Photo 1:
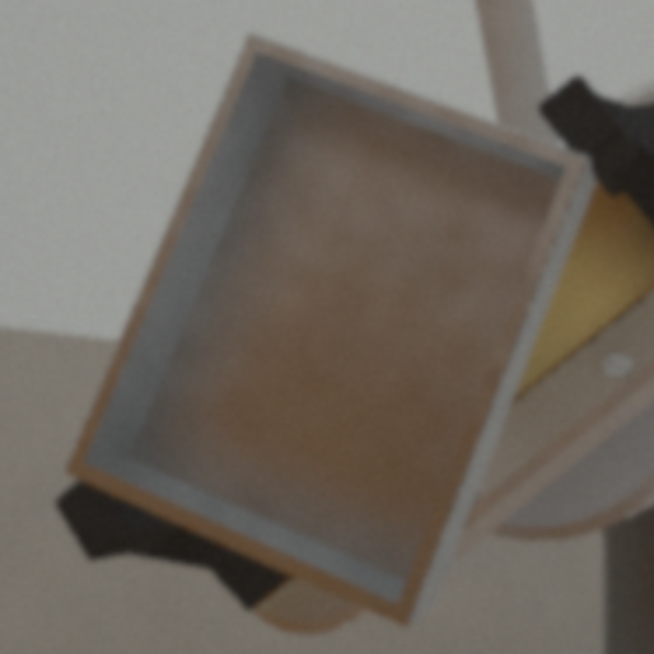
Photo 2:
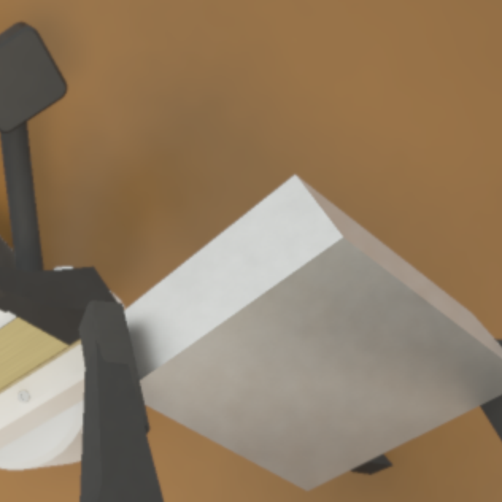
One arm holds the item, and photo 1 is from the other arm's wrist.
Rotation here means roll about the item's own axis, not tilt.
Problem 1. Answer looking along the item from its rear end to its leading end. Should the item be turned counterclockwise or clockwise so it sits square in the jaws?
Counterclockwise

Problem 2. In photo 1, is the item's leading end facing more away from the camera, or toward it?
Toward

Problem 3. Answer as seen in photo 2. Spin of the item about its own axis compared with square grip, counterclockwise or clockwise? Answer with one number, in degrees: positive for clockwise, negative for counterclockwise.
+30

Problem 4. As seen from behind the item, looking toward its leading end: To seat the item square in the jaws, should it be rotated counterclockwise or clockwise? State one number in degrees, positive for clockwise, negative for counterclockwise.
-30
